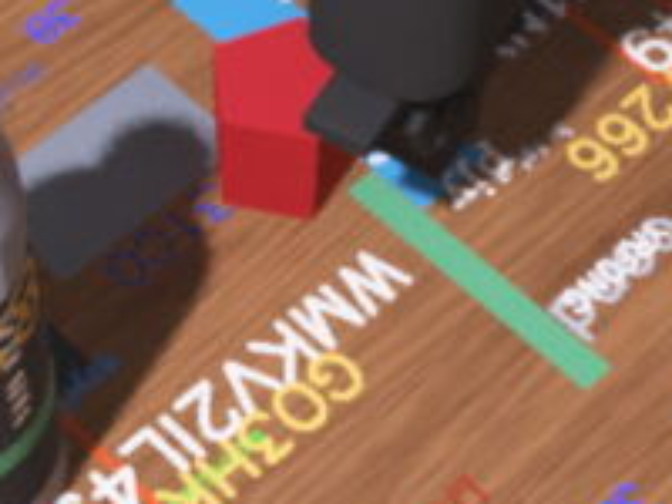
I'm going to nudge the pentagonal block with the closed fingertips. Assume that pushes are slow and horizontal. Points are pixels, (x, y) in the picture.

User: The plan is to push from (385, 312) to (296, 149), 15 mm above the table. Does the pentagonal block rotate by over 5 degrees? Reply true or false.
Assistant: false
